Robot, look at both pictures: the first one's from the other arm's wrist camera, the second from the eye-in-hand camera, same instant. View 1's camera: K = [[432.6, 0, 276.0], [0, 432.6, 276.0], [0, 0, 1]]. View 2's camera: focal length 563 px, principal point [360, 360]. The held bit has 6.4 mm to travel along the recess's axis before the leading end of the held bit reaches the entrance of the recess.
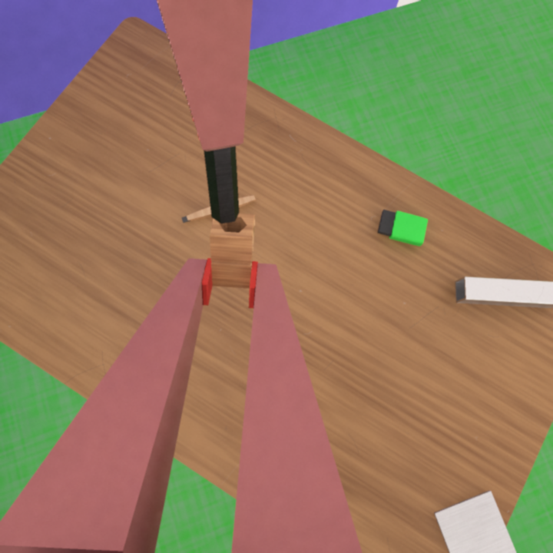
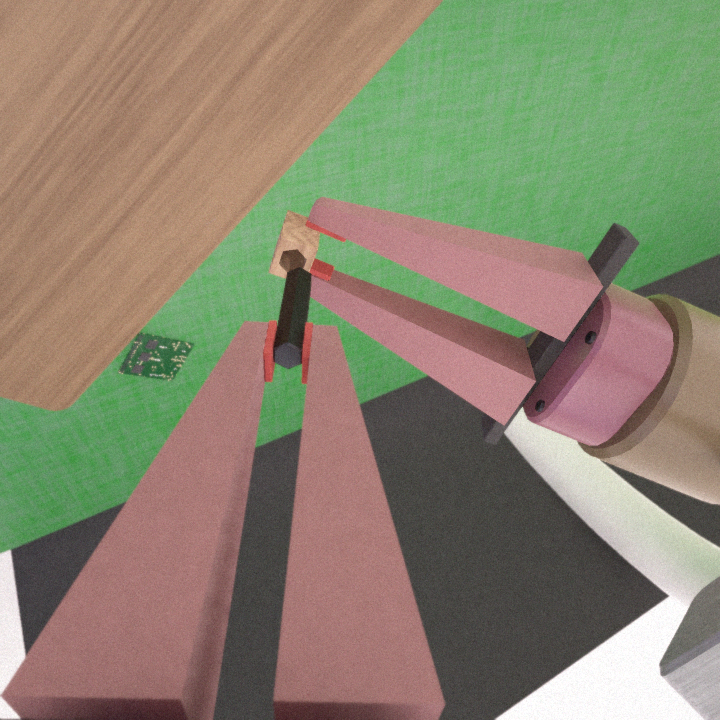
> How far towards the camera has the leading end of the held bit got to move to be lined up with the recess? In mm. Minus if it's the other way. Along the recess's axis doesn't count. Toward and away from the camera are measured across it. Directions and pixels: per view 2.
3
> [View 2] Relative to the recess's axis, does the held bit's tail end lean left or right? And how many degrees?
right, 1°
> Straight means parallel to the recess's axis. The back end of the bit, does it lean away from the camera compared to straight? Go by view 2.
Yes
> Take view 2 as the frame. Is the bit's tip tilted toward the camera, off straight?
Yes.
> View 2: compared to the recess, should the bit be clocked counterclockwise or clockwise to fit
clockwise
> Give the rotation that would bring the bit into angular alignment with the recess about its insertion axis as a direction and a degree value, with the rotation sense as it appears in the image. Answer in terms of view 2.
clockwise 18 deg
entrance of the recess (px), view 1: [232, 224]
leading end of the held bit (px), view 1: [225, 216]
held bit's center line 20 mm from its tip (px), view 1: [221, 166]
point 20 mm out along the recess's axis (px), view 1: [232, 176]
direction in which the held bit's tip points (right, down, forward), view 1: [-0.02, 0.68, 0.73]
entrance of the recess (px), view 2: [292, 261]
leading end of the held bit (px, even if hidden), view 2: [299, 278]
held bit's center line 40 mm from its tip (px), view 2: [289, 345]
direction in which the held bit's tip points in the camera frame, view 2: [-0.01, -0.61, 0.79]
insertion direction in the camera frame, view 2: [-0.01, -0.56, 0.83]
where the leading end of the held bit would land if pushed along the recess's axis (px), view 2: [300, 270]
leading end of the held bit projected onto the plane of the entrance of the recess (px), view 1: [225, 230]
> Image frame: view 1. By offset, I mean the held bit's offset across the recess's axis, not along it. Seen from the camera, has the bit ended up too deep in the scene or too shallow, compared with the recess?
Too shallow
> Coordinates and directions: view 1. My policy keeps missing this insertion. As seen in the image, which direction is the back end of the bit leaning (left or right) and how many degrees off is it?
Left, 3 degrees
